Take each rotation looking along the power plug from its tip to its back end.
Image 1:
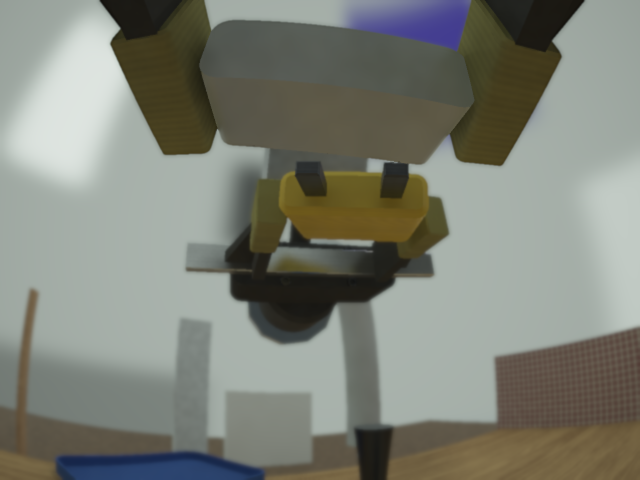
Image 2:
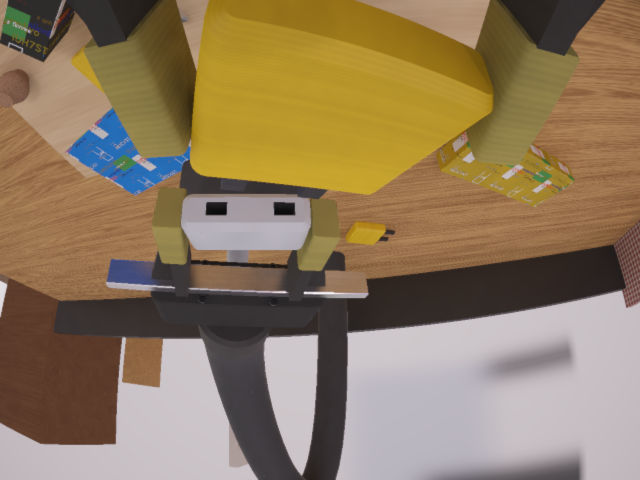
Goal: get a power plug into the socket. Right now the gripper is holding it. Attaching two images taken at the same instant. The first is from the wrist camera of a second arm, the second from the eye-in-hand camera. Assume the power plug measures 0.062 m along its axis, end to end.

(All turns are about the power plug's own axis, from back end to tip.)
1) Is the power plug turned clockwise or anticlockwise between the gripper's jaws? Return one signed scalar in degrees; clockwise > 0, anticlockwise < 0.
3

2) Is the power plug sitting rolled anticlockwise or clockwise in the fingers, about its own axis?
clockwise

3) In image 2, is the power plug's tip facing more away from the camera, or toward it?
away
